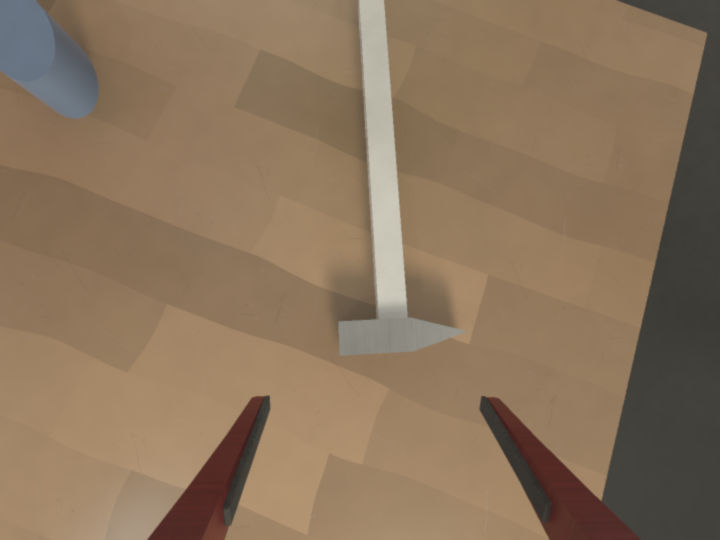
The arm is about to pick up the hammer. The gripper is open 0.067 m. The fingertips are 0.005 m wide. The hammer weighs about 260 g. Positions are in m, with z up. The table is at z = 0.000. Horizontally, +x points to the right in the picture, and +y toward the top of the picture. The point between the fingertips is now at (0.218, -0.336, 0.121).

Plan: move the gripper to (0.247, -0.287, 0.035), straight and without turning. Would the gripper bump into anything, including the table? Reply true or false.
false

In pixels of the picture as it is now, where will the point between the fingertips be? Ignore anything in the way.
(412, 284)

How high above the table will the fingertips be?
0.035 m

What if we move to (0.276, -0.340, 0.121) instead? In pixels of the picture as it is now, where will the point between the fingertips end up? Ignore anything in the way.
(554, 416)

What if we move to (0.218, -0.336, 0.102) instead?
(371, 390)
